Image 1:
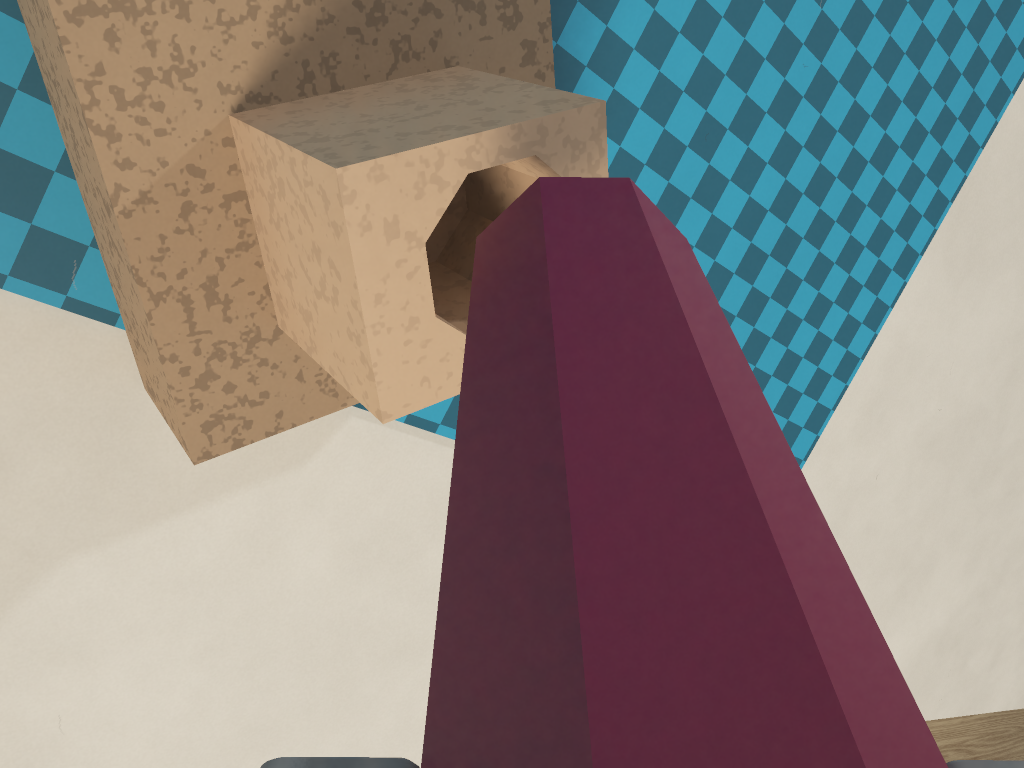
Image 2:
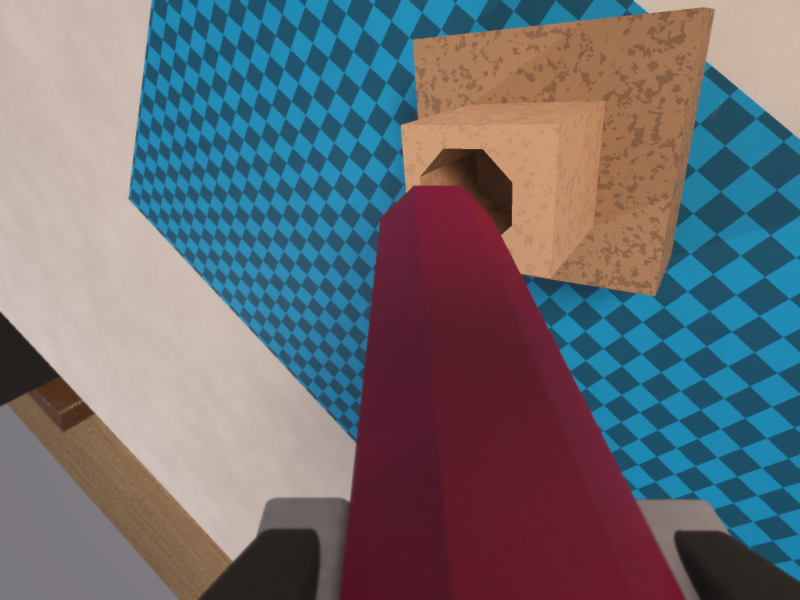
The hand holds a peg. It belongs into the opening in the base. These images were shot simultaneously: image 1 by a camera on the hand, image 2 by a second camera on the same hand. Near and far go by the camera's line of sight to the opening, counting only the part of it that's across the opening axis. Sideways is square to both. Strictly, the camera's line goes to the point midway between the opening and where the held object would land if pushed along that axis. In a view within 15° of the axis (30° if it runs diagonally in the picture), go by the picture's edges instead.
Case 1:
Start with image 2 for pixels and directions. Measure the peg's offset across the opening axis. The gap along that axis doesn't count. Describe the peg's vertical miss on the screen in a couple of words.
Too far down

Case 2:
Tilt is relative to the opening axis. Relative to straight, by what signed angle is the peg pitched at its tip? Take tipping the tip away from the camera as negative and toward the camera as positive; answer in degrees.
-28°

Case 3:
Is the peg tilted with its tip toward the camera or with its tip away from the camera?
It's tilted 28° with its tip away from the camera.

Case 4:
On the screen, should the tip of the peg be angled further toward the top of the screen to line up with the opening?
No

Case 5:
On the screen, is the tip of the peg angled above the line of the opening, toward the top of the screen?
Yes
